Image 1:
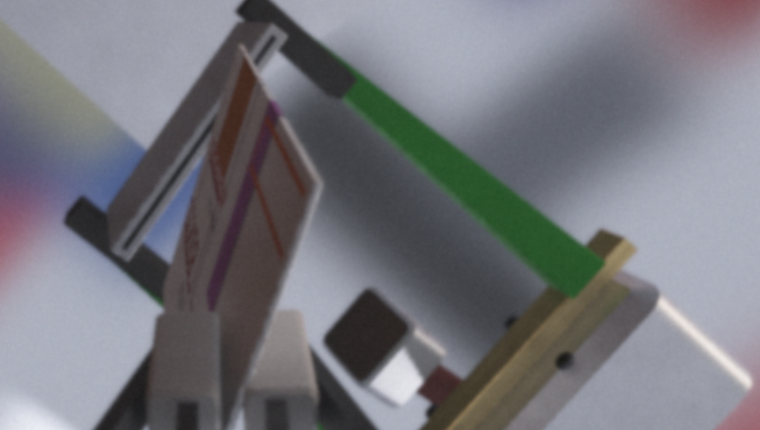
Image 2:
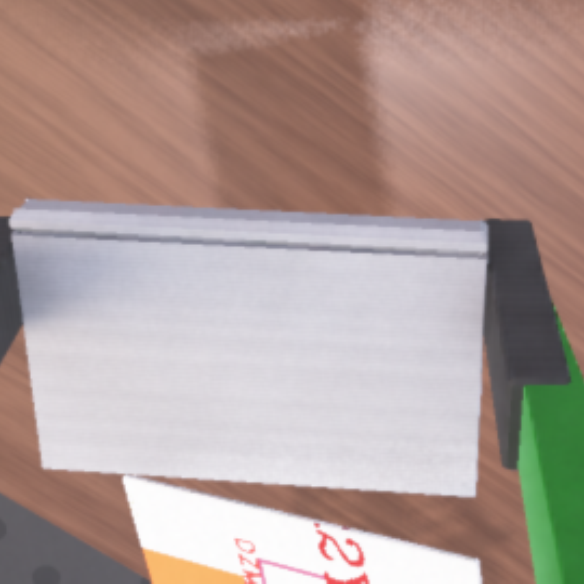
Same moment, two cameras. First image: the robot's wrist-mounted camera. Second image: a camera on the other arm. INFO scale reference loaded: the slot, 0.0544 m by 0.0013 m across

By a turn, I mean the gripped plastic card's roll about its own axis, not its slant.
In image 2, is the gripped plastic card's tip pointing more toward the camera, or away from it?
Toward
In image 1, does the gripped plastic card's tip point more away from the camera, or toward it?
Away
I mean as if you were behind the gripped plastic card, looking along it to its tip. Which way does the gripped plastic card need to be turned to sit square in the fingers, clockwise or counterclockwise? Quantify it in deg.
19° counterclockwise
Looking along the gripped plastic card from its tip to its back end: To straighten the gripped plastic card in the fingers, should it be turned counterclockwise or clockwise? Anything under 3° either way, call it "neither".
Clockwise
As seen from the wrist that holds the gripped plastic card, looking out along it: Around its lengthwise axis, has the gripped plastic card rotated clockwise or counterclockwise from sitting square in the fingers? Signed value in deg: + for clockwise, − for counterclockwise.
+19
